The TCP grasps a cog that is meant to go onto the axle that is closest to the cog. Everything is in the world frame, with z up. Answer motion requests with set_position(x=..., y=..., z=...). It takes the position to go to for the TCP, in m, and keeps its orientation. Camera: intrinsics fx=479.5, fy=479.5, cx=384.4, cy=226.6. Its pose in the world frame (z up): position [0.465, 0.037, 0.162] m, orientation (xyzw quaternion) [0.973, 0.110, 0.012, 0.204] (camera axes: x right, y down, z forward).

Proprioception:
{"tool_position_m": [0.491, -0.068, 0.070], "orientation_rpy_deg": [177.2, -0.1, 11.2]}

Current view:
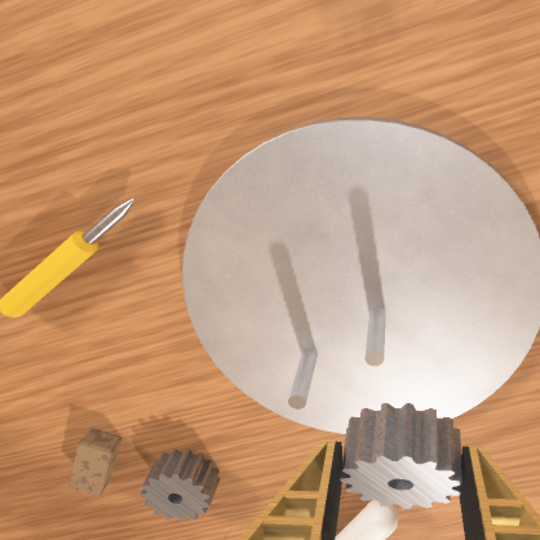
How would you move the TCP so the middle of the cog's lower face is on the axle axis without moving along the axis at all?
set_position(x=0.482, y=-0.069, z=0.070)
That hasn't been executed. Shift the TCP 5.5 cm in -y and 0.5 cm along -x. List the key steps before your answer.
Now at [0.491, -0.068, 0.070]
Move by [-0.005, -0.055, 0.000]
x: 0.491 - 0.005 = 0.486
y: -0.068 - 0.055 = -0.123
z: 0.070 + 0.000 = 0.070
=> set_position(x=0.486, y=-0.123, z=0.070)
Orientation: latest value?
[177.2, -0.1, 11.2]
